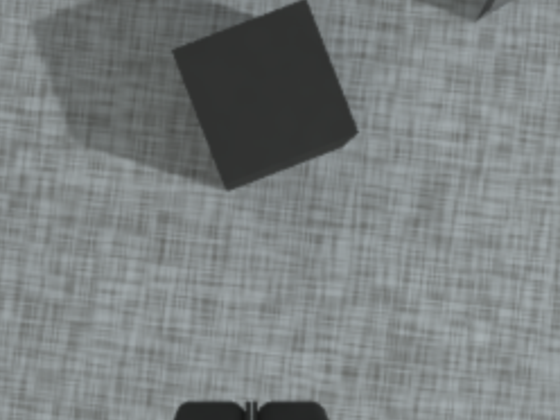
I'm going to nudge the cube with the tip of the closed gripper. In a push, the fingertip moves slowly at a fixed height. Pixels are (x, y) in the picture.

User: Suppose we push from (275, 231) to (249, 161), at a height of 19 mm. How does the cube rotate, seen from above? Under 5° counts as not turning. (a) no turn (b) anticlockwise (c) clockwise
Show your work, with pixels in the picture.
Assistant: In the picture, it goes mostly up.
The center of mass is at (263, 102).
The push's line passes left of the center of mass.
Pushing up, left of the center of mass, turns it clockwise.
Answer: c
